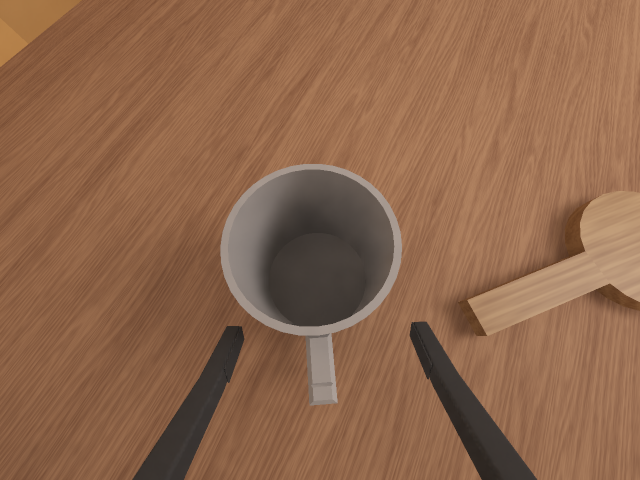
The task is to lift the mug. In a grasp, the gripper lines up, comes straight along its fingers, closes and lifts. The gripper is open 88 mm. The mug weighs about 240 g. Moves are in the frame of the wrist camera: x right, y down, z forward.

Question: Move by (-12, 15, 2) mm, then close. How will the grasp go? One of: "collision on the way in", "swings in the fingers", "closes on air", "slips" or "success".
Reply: success

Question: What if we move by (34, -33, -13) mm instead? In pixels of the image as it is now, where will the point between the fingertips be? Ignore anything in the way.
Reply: (398, 270)

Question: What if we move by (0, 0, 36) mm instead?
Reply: (325, 311)

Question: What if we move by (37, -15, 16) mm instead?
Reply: (388, 295)
